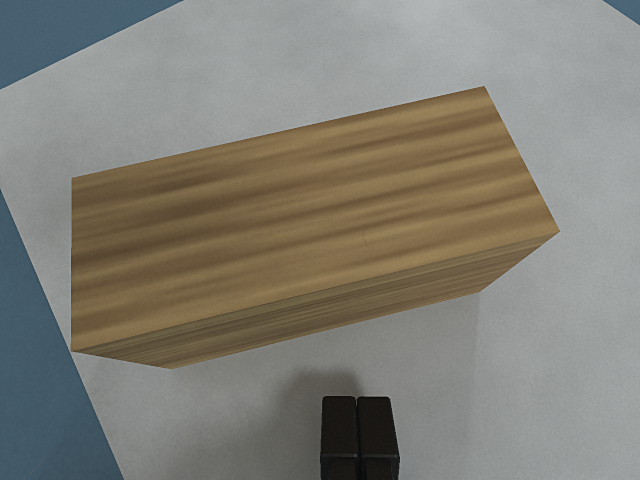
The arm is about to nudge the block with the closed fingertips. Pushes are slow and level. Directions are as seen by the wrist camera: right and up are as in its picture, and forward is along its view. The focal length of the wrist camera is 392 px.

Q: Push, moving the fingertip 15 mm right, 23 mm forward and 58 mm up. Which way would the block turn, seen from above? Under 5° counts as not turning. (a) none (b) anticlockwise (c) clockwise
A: b

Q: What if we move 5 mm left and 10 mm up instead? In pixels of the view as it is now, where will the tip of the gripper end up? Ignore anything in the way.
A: [339, 393]

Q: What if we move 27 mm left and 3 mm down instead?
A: [269, 433]
